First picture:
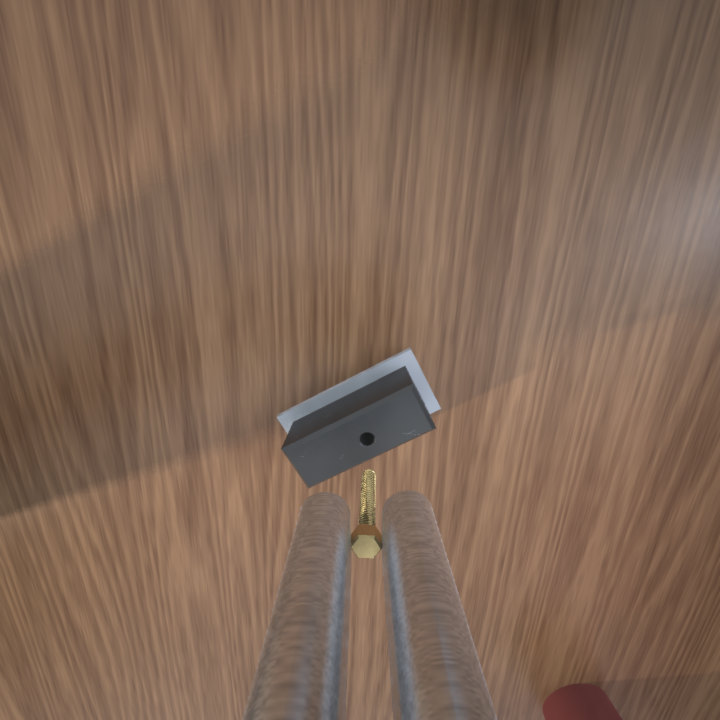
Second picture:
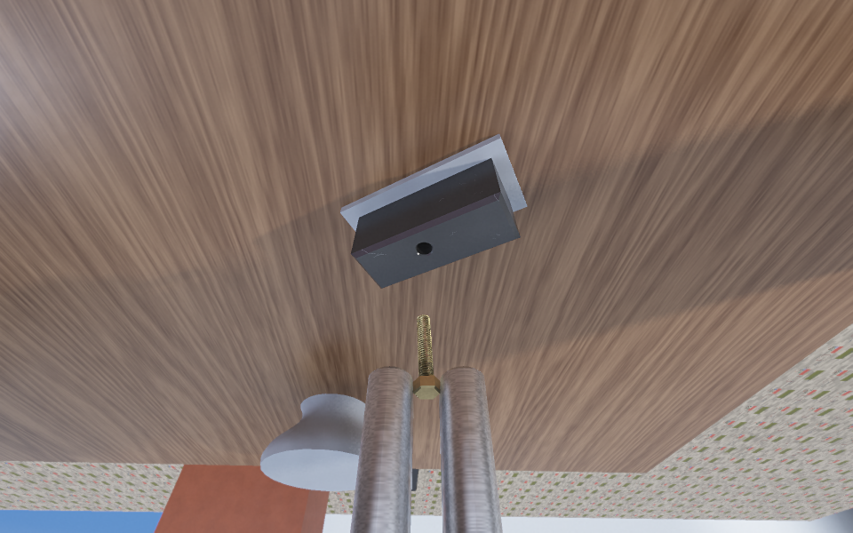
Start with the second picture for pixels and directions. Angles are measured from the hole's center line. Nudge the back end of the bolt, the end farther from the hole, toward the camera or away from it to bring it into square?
Away from it

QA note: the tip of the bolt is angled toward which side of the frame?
Left

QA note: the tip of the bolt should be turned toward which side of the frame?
Right

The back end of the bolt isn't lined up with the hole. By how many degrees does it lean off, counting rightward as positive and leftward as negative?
+3°

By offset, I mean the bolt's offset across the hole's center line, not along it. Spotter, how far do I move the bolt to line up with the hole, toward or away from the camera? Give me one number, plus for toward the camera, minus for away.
+4 mm

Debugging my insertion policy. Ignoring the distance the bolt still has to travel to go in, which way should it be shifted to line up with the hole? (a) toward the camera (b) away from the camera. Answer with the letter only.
a
